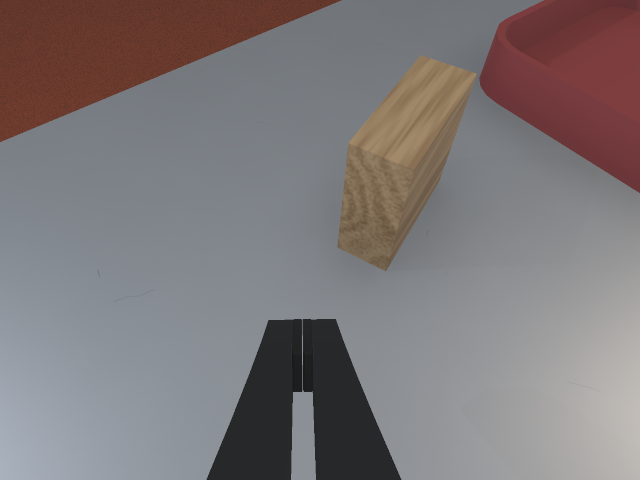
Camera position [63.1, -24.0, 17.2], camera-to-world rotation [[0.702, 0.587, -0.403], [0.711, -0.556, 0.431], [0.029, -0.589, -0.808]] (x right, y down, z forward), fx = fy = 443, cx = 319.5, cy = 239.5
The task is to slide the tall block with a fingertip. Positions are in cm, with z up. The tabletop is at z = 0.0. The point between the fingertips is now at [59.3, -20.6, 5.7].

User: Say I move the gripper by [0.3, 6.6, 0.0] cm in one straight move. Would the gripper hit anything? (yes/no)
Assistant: no

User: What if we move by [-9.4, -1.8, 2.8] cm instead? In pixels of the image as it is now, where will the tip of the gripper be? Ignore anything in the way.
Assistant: [37, 119]

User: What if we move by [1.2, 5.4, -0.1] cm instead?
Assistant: [450, 252]

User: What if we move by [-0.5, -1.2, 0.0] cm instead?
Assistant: [258, 352]

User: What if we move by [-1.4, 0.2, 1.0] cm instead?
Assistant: [272, 283]
